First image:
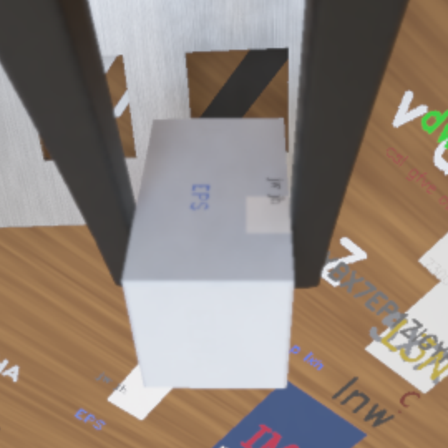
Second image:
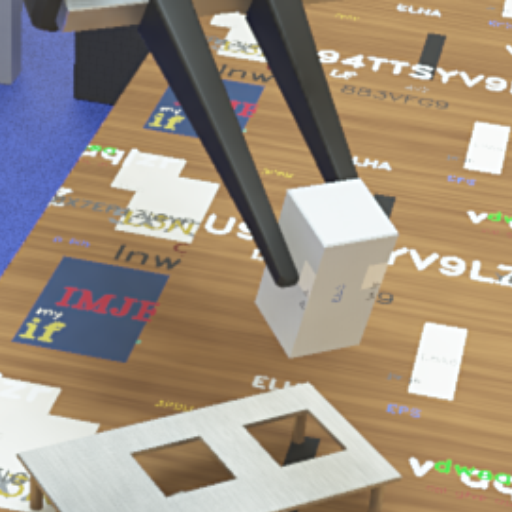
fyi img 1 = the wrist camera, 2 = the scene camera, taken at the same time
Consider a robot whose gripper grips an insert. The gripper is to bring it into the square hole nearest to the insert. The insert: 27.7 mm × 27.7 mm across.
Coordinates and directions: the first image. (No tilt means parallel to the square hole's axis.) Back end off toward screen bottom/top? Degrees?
Toward screen bottom, 14.5°

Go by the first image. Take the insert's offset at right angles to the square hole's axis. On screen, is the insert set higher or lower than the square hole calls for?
lower

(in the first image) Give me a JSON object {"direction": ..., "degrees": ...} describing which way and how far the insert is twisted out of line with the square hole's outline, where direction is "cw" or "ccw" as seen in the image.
{"direction": "cw", "degrees": 1.9}

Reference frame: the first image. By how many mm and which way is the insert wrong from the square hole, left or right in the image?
3.0 mm left

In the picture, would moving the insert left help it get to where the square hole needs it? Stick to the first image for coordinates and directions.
No

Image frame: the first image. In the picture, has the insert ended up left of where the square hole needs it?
Yes
